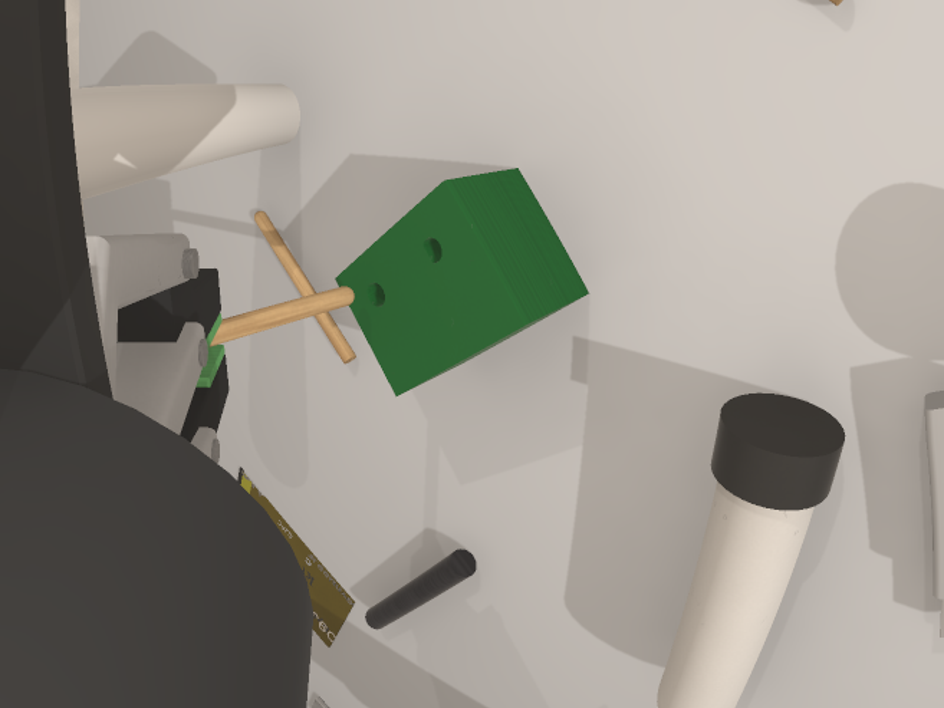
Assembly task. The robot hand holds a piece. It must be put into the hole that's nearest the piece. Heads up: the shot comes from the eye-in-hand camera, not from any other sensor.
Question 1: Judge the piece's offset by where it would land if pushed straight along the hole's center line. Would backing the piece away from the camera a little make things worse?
Yes
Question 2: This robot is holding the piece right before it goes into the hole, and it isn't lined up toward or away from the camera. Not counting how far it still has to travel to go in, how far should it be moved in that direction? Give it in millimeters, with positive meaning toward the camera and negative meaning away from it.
+3.8 mm
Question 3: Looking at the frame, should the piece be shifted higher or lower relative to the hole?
Lower
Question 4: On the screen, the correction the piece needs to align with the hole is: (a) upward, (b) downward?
(b) downward
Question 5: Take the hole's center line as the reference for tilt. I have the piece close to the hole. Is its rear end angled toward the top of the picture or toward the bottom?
Top
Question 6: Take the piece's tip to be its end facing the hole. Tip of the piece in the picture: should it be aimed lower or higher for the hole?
higher
